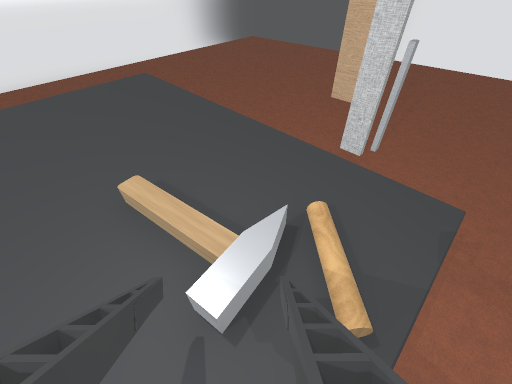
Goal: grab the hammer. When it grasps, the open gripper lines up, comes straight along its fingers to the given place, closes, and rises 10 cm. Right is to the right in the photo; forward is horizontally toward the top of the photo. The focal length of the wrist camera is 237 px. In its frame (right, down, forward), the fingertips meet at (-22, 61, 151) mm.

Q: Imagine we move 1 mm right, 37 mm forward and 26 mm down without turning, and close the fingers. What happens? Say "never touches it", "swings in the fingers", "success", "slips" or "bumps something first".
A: slips
